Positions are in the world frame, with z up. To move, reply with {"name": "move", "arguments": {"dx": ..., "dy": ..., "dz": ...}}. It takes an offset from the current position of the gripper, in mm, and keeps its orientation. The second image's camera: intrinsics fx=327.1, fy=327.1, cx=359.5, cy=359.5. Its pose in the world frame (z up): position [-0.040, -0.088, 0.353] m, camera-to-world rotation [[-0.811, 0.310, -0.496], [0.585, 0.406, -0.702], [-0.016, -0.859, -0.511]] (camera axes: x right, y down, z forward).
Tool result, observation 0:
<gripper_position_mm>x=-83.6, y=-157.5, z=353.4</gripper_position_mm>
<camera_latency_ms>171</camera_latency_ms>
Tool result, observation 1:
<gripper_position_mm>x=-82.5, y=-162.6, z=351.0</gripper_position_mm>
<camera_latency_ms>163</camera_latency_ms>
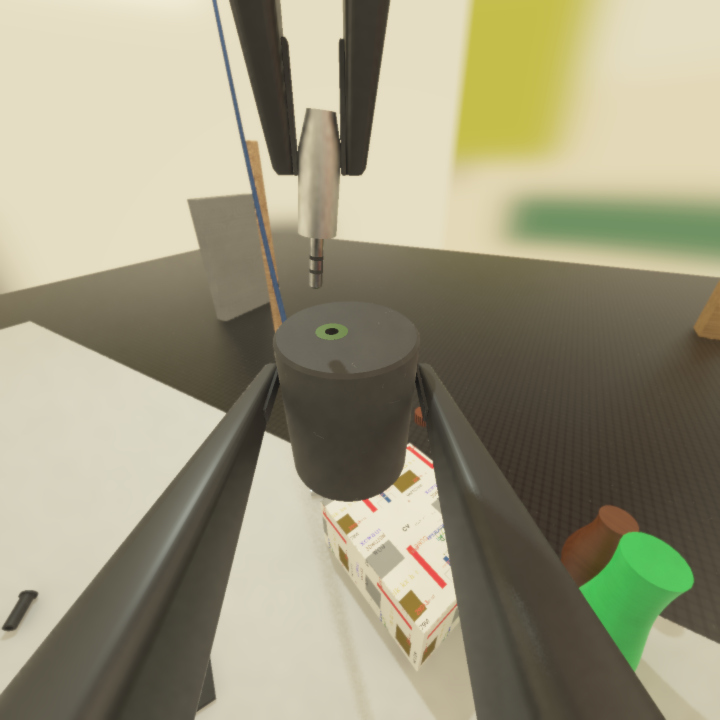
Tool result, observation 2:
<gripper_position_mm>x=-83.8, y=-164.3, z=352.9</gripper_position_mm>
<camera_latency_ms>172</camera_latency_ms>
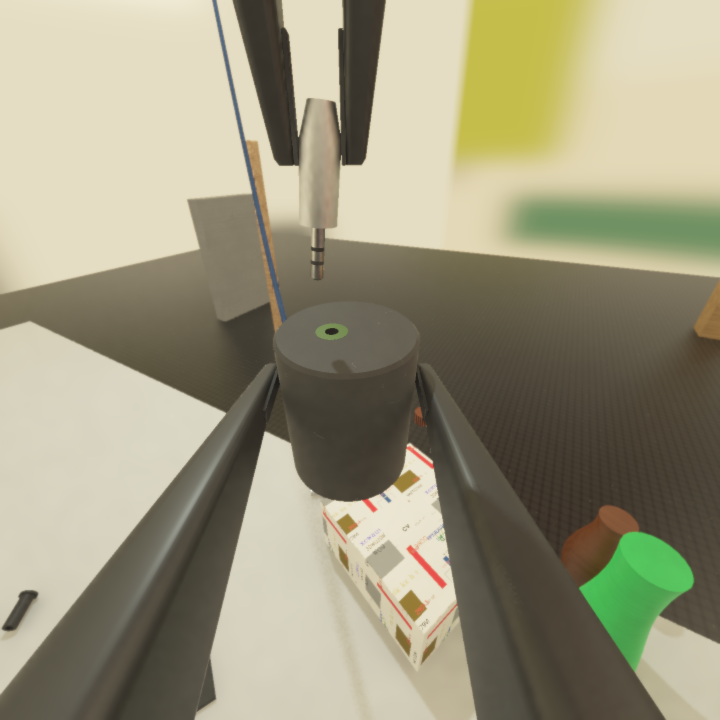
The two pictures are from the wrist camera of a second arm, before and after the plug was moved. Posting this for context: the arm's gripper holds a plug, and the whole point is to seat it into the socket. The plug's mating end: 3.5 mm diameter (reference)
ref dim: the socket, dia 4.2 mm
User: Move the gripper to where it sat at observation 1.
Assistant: {"name": "move", "arguments": {"dx": 1.3, "dy": 1.7, "dz": -1.9}}
